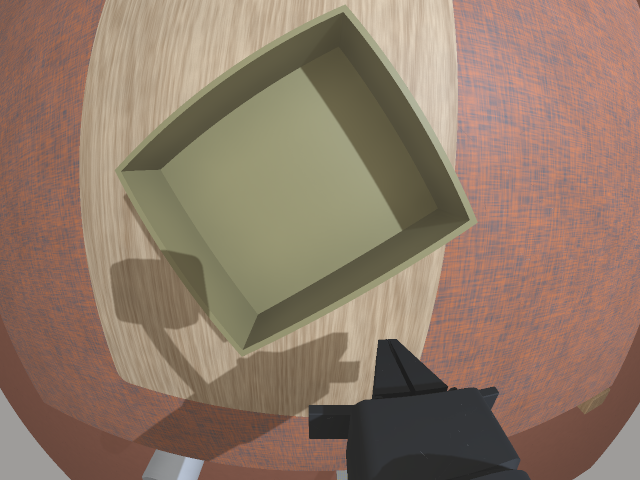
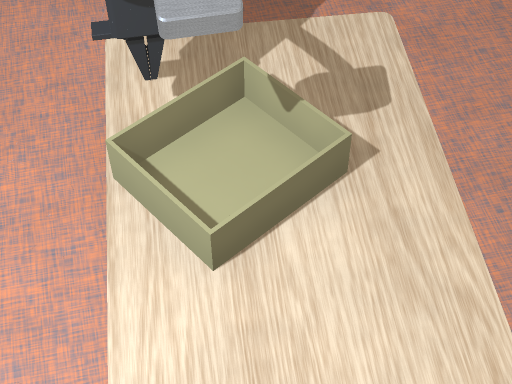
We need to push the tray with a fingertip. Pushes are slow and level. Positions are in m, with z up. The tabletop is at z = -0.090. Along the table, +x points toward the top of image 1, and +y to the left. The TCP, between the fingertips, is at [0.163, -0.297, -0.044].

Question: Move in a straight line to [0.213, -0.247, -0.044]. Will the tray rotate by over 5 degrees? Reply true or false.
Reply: true

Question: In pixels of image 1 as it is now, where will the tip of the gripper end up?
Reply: [304, 275]
